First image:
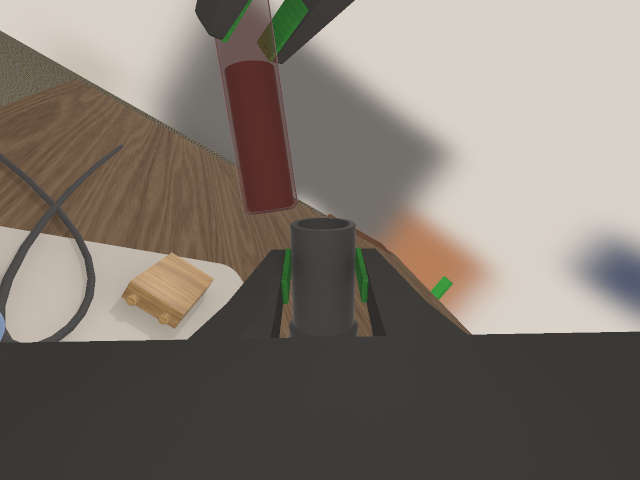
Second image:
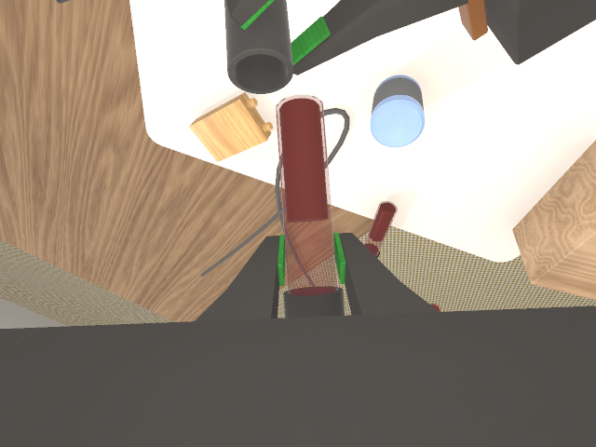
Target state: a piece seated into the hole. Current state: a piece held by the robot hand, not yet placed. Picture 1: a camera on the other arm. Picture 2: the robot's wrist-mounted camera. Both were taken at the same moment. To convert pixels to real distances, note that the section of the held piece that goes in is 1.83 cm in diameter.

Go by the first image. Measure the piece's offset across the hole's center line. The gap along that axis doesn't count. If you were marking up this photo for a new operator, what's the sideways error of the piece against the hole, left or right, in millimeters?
Left, 17.4 mm
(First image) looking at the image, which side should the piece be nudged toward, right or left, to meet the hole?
right
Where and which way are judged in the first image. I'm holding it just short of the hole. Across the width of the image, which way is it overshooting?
To the left.
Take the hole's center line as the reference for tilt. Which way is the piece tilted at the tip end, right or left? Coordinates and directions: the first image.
Right
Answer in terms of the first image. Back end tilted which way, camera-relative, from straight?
Away from the camera.
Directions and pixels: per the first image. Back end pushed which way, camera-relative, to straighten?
Toward the camera.
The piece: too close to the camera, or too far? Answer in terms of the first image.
Too close
